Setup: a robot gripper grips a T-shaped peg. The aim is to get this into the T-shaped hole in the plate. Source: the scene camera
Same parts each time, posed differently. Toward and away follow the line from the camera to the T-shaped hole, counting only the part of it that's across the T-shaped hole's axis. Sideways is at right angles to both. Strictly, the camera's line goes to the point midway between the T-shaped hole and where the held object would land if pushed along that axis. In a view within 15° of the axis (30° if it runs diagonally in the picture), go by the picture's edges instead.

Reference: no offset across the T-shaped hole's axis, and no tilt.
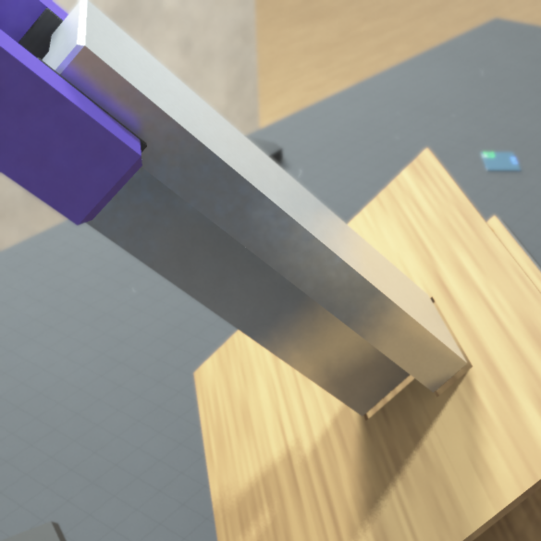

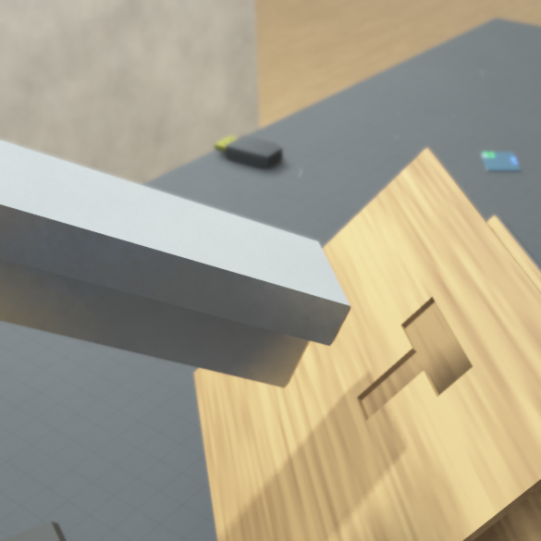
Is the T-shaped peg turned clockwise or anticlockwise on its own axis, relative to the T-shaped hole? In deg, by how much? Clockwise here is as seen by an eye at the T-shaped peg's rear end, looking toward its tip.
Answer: 2° anticlockwise
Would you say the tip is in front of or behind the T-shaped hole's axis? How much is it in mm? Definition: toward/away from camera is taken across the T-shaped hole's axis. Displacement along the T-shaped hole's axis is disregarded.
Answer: 1.5 mm behind
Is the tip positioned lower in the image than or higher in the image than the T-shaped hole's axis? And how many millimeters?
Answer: 5.4 mm lower
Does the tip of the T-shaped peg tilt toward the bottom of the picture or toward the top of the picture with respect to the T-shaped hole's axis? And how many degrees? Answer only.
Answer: 20° up
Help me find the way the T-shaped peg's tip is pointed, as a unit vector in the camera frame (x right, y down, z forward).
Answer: [0.88, 0.24, 0.42]
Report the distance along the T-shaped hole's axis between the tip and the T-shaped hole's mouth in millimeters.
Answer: 27.0 mm

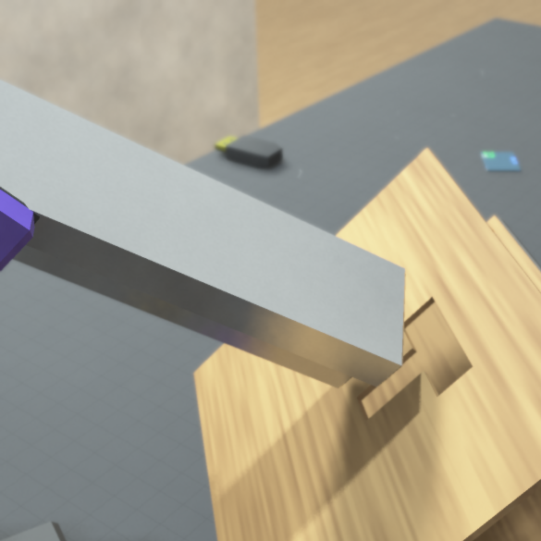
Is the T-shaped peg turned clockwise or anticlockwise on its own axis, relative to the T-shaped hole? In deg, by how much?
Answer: 24° clockwise
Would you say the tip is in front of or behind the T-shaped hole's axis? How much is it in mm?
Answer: 6.6 mm behind
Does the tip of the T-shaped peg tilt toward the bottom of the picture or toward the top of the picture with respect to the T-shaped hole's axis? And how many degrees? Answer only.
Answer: 14° up
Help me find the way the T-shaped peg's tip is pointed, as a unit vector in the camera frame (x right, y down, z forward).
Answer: [0.86, 0.36, 0.35]
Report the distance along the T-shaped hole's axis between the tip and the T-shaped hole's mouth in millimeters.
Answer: 6.7 mm

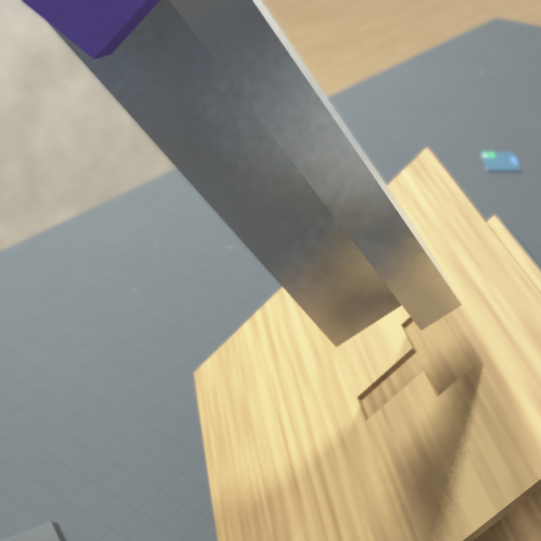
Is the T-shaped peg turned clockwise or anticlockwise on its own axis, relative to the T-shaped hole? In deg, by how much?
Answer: 1° clockwise
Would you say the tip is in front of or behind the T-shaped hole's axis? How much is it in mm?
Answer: 1.5 mm in front
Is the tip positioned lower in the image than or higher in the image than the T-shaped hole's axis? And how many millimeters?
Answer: 9.1 mm higher
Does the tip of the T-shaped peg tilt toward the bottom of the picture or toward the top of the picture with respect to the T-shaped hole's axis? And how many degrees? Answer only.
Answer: 9° down
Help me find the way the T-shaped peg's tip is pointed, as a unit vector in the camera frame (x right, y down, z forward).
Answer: [0.50, 0.58, 0.64]
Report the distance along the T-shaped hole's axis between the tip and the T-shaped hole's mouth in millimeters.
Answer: 17.0 mm

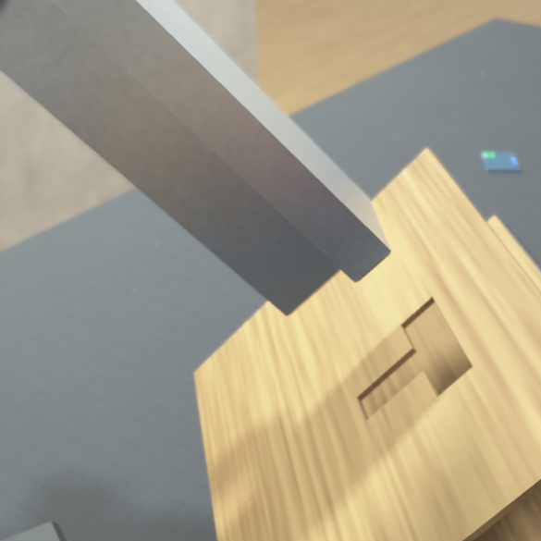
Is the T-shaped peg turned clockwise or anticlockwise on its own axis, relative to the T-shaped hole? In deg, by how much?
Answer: 1° clockwise
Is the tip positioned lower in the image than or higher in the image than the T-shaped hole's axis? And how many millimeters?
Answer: 7.9 mm higher
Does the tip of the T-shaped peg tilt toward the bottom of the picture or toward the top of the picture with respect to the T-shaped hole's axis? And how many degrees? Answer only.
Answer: 3° down
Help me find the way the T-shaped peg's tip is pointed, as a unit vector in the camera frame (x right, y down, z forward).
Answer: [0.68, 0.59, 0.44]
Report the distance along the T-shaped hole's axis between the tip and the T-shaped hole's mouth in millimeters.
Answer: 30.1 mm

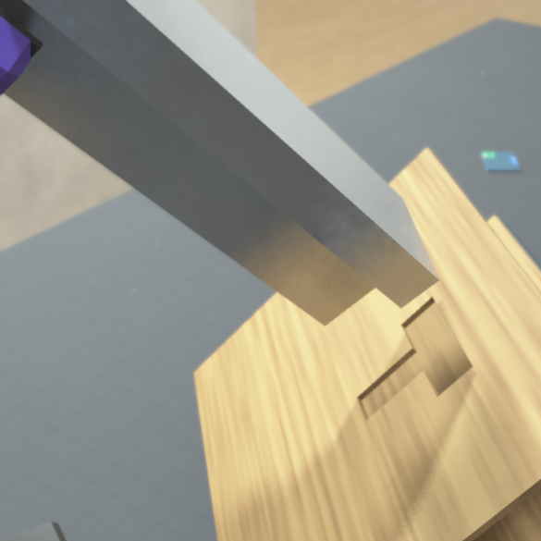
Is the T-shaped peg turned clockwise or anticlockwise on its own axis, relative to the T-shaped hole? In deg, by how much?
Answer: 7° clockwise
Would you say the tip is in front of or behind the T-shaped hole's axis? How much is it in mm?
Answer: 0.2 mm in front
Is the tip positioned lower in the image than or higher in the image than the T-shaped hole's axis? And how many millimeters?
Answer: 11.4 mm higher
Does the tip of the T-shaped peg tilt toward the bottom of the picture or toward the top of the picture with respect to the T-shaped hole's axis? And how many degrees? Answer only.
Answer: 1° up
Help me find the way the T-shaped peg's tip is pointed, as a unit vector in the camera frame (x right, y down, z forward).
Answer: [0.63, 0.45, 0.63]
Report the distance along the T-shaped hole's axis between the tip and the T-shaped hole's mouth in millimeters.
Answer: 23.3 mm

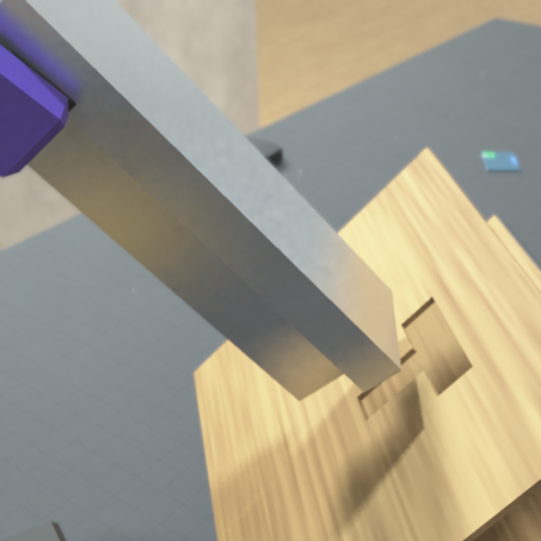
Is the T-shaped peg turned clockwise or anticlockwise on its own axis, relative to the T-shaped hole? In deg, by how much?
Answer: 11° clockwise
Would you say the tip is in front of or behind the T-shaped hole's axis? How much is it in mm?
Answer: 2.2 mm behind
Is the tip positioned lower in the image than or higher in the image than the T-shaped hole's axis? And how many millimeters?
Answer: 6.4 mm lower
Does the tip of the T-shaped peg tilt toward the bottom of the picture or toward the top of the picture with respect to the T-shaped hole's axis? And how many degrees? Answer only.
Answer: 6° down
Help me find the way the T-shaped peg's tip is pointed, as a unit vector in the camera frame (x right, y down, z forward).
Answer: [0.63, 0.60, 0.49]
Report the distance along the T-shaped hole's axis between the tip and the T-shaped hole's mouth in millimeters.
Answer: 12.8 mm

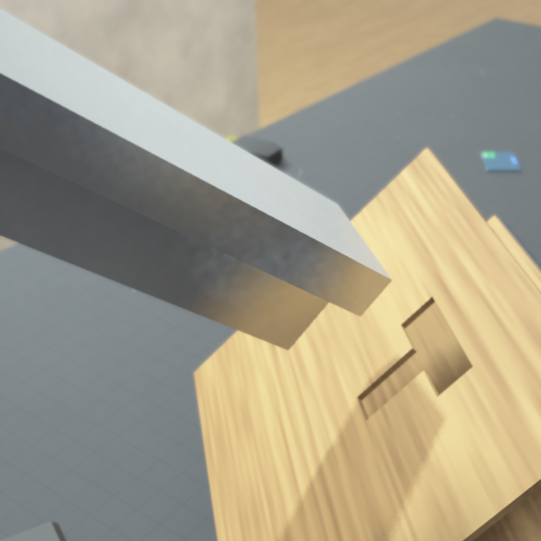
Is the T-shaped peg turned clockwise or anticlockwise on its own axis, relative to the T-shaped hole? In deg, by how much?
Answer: 1° anticlockwise
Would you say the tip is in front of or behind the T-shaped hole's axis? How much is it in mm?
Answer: 1.9 mm in front
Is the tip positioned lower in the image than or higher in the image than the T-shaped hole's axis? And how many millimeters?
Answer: 2.6 mm higher
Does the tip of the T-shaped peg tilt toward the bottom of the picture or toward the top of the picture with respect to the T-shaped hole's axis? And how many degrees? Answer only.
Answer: 10° up
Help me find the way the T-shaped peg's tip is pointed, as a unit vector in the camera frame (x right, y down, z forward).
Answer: [0.69, 0.30, 0.65]
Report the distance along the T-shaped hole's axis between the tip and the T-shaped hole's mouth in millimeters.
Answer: 31.5 mm
